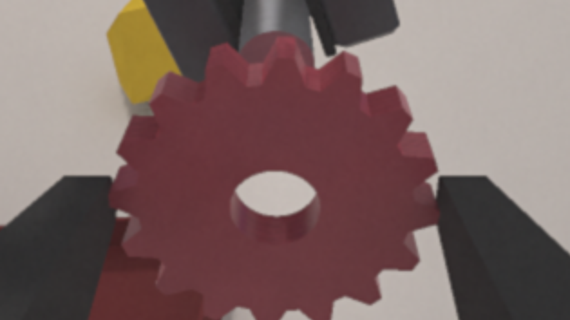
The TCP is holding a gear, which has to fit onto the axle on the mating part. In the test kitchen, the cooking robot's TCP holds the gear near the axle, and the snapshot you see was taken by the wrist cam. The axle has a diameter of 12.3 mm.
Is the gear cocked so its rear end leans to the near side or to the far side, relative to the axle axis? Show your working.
If it were straight, the gear would be seen about 37° from end-on
It's seen about 34° from end-on
Its rear end leans 37 - 34 = 3° to the near side, so its leading end points to the far side
=> Near side

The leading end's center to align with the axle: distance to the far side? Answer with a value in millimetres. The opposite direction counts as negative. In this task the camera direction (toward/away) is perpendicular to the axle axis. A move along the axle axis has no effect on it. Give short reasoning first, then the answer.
Leading end at (276, 181), axle at (276, 66)
Gap along the axis ≈ 9.9 mm
Pushed straight on, it lands at (276, 146)
Its miss has a component of 79.5 px to the far side
Scale that way ≈ 5.28 px/mm
Offset = 79.5 / 5.28 = 15.1 mm
=> -15.1

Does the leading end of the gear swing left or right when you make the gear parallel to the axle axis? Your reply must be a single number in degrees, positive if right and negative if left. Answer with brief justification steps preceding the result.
Leading end at (276, 181)
10 mm back along its center line: (274, 220)
If it were straight, that would be at (275, 223)
The difference has a component of 1.2 px left
At about 6.99 px/mm, that's 1.2 / 6.99 = 0.2 mm
Its rear end leans asin(0.2 / 10) = 1° that way, so its leading end points right
=> -1
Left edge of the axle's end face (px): (237, 66)
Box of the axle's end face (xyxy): [237, 30, 315, 100]
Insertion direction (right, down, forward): [-0.02, -0.51, 0.86]
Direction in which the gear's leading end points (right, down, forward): [0.00, -0.47, 0.88]
